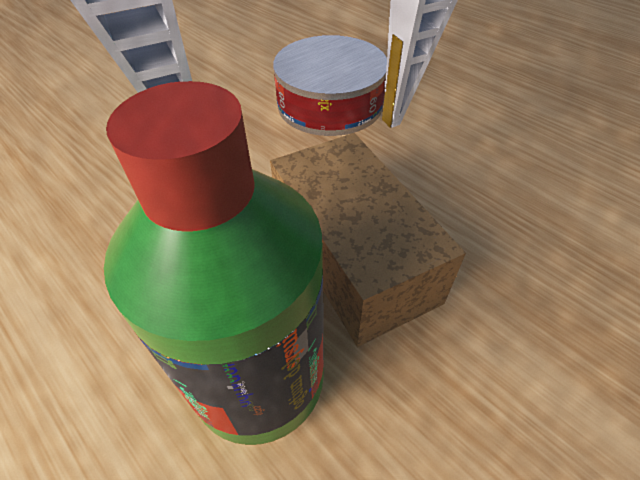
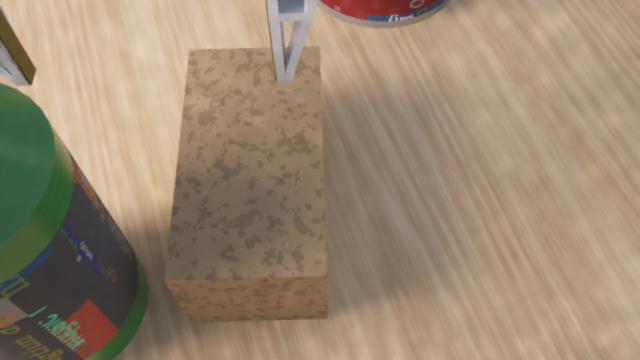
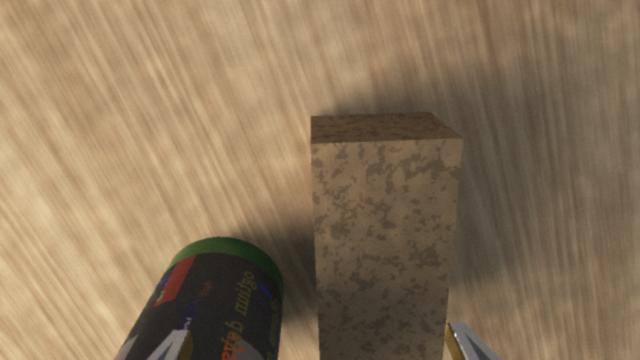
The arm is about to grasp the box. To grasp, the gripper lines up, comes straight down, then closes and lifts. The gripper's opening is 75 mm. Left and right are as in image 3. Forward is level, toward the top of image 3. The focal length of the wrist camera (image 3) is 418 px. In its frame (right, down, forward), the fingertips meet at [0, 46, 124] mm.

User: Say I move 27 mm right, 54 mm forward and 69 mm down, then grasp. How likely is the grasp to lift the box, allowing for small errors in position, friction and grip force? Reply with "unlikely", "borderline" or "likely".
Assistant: unlikely
